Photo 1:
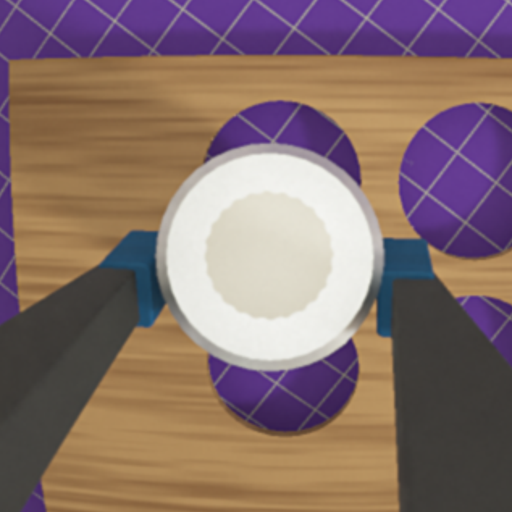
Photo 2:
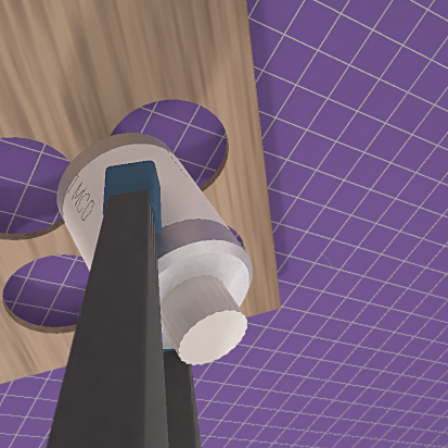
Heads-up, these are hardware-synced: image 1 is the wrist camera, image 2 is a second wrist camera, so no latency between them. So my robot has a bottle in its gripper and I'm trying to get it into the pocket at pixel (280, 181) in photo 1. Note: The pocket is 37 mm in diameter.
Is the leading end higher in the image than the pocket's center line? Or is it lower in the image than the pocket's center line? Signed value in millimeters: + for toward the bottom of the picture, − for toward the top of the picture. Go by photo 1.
16
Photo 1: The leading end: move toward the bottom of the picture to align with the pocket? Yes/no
No
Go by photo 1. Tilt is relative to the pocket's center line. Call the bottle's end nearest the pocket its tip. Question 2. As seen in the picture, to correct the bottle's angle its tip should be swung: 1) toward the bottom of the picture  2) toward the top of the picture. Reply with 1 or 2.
2
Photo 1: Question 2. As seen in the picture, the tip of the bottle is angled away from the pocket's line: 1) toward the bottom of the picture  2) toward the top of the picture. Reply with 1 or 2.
1
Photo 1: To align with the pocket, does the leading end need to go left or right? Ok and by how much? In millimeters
1 mm right
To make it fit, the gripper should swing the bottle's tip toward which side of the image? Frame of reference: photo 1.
Right
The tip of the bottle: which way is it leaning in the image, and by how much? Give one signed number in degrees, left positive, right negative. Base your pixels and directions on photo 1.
5°
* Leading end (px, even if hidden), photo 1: [271, 260]
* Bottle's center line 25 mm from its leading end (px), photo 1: [270, 258]
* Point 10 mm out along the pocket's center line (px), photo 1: [277, 186]
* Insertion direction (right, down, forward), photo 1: [-0.02, -0.10, 1.00]
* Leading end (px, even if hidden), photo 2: [116, 183]
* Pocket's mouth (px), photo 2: [168, 154]
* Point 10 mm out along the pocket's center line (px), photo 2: [174, 174]
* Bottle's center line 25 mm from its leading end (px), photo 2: [151, 238]
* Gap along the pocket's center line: 9 mm
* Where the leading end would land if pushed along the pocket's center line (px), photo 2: [113, 164]
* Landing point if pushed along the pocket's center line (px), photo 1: [275, 251]
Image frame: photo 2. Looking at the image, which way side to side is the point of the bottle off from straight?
Left
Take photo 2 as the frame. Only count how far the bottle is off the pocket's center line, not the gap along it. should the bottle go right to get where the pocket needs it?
yes
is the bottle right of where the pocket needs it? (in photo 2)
no
